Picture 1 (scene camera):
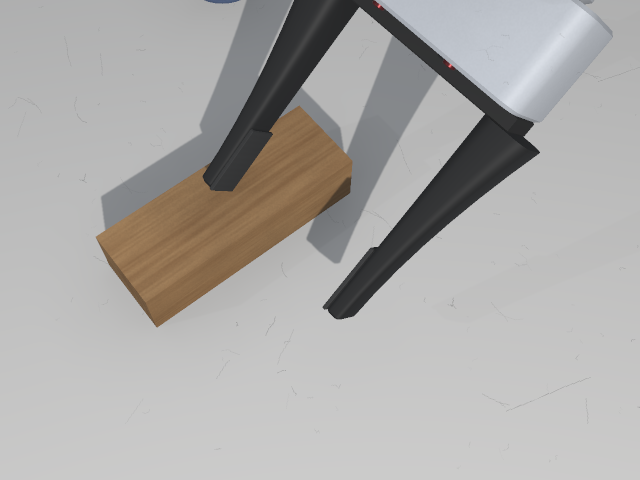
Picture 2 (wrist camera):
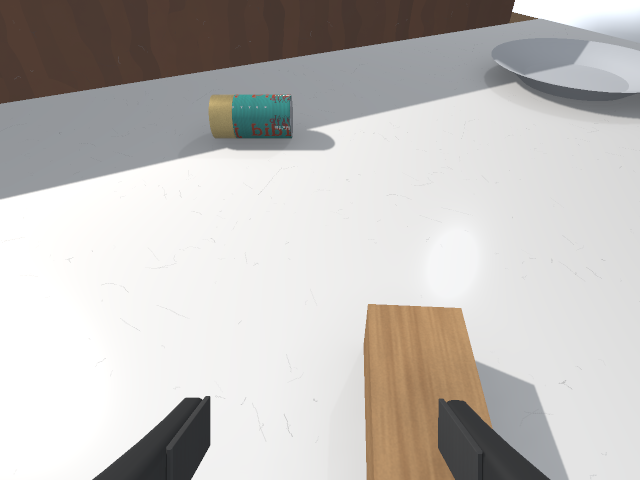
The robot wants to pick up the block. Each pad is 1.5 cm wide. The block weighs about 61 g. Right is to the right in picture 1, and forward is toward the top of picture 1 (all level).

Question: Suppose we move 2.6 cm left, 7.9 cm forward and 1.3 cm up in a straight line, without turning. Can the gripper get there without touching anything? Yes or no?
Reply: Yes
